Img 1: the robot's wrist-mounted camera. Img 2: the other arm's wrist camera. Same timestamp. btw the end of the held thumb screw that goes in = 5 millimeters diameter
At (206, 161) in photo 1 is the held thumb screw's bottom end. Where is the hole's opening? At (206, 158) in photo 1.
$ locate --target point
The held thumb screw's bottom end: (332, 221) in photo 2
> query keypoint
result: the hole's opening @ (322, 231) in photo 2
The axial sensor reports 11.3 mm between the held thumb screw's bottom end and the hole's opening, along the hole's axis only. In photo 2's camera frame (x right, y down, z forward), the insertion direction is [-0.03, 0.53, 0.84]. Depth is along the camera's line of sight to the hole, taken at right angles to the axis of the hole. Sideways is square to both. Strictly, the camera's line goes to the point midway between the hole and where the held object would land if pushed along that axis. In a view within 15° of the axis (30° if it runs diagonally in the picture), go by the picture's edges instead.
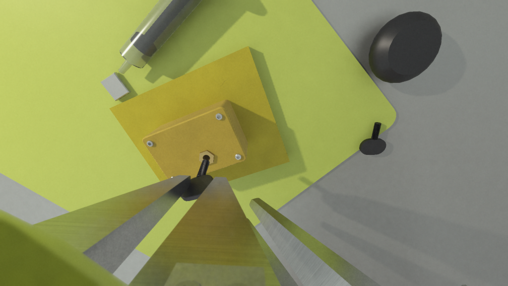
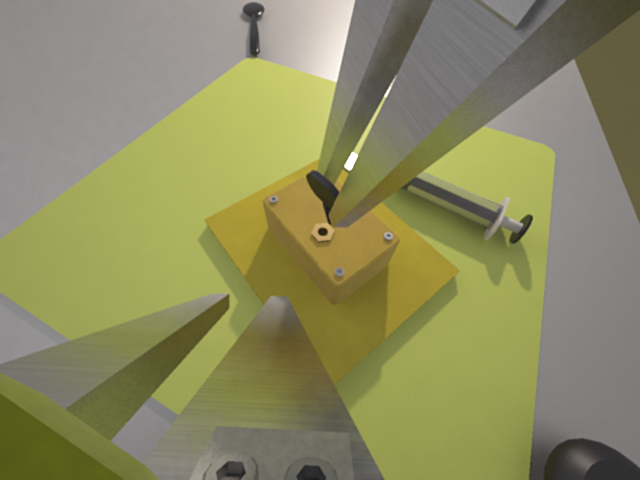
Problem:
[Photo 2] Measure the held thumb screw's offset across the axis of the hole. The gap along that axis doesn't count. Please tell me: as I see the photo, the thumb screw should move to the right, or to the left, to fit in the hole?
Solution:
To the left

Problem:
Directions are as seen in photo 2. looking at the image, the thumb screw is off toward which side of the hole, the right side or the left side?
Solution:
the right side

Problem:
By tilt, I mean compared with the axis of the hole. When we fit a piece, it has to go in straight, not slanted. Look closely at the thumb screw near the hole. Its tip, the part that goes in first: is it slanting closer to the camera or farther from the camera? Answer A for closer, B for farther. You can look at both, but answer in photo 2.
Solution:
B

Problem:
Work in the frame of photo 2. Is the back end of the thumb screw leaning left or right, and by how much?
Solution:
Left, 11°

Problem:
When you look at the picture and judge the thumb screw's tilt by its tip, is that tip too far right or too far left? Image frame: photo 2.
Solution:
The tip is too far right.

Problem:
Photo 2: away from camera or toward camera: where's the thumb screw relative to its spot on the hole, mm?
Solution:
toward camera, 1.3 mm

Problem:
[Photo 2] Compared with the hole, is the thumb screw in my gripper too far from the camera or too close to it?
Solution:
It's too close to the camera.
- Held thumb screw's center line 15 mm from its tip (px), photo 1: (200, 178)
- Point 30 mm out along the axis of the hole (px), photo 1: (194, 183)
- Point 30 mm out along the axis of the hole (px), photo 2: (325, 191)
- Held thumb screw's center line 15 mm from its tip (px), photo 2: (327, 201)
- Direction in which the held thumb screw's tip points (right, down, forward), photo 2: [0.18, 0.49, 0.85]
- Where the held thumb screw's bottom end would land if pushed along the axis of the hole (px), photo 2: (331, 234)
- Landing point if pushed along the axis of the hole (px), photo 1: (209, 153)
